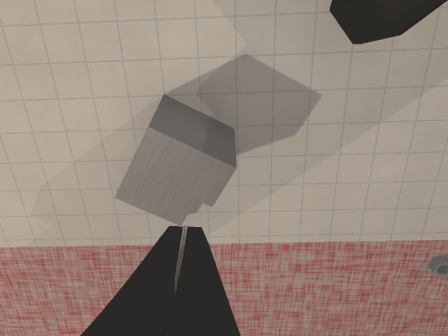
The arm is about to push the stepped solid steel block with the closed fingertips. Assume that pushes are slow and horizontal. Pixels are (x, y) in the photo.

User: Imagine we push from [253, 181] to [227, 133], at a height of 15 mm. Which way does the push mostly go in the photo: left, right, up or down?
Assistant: up

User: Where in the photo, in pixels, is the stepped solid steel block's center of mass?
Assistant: [179, 157]

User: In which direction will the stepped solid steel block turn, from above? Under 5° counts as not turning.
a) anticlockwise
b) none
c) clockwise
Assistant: a
